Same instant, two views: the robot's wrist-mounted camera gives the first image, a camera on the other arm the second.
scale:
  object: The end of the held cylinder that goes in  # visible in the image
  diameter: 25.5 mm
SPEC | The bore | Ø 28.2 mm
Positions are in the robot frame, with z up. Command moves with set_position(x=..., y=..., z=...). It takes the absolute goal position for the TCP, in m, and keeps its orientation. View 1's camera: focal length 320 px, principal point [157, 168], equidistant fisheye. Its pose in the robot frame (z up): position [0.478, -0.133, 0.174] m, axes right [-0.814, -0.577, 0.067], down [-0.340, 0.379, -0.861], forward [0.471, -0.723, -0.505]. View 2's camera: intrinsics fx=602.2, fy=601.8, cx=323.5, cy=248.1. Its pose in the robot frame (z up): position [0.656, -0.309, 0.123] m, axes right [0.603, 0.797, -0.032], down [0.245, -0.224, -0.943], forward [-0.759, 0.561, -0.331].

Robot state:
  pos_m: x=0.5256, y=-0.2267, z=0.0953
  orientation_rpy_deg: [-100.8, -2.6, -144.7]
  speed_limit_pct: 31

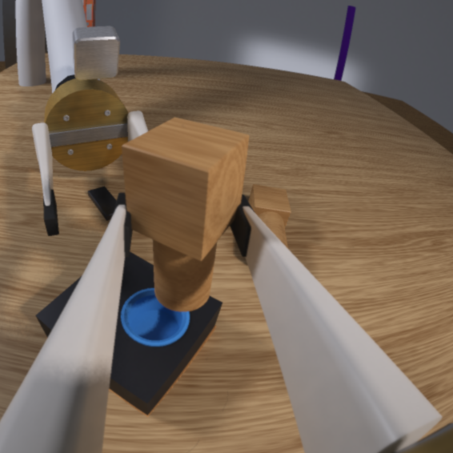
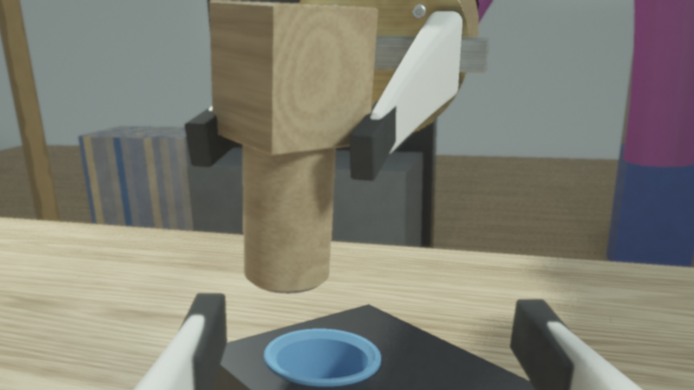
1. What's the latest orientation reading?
[-100.8, -2.6, -144.7]

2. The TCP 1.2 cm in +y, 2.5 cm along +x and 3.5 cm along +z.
set_position(x=0.5506, y=-0.2147, z=0.1303)
